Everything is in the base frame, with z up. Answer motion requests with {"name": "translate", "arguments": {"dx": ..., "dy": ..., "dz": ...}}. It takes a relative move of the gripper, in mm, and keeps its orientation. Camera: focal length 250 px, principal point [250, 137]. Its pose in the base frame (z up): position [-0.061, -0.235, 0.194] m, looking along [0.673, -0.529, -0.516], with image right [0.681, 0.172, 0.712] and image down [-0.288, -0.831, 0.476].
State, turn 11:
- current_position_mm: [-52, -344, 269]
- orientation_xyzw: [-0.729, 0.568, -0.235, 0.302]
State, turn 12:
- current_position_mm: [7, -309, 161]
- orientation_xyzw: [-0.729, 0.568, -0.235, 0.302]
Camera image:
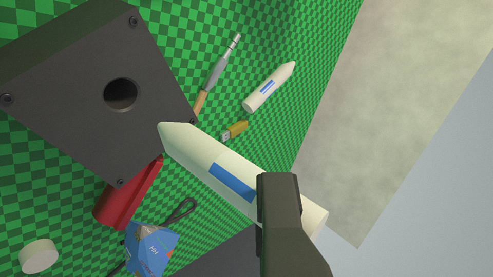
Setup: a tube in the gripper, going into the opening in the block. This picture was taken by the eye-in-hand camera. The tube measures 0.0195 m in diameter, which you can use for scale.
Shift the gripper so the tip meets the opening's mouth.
{"name": "translate", "arguments": {"dx": -3, "dy": 2, "dz": -40}}

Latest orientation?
[-0.729, 0.568, -0.235, 0.302]

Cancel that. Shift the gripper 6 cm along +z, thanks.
{"name": "translate", "arguments": {"dx": 0, "dy": 0, "dz": 60}}
